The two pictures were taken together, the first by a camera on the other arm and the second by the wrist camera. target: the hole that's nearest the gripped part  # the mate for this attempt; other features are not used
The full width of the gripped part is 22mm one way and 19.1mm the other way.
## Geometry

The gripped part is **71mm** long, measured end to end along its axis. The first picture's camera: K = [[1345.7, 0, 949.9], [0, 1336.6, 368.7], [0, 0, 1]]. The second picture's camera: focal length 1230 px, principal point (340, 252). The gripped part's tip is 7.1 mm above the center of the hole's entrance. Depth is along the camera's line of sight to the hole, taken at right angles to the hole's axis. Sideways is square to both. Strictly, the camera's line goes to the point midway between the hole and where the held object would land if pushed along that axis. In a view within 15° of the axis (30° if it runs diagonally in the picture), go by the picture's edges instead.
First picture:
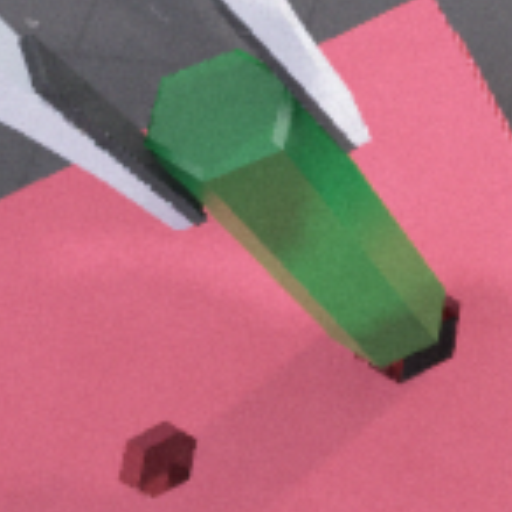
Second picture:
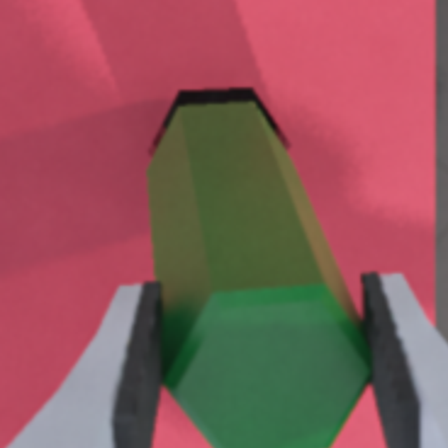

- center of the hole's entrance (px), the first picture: (407, 329)
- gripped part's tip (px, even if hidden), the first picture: (392, 316)
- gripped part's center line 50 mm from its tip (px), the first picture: (280, 184)
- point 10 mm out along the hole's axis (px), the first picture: (385, 311)
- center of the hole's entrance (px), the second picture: (219, 148)
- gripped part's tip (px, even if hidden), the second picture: (219, 162)
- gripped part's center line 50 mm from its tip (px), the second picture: (252, 295)
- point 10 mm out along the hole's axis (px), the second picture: (219, 169)
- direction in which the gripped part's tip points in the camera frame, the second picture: [-0.17, -0.37, 0.91]
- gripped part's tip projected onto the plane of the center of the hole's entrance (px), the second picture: (219, 148)
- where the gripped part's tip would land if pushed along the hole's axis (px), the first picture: (407, 329)

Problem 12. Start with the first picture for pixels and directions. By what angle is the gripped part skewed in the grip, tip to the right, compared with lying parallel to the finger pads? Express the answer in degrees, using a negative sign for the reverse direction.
-5

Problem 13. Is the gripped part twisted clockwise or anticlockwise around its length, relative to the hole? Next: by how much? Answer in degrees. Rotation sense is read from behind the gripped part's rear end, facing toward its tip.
clockwise, 1°

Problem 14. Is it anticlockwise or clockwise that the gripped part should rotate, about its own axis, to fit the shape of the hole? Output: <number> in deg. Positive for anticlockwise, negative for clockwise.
1

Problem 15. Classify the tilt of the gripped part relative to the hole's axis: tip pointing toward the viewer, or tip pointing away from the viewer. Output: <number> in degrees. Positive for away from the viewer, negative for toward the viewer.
1

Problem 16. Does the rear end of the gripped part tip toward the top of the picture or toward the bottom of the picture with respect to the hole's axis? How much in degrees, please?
up, 5°

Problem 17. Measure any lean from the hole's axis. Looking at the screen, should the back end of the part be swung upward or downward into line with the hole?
downward

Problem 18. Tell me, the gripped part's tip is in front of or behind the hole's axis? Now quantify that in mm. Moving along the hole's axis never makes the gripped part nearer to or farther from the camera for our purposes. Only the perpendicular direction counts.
0 mm
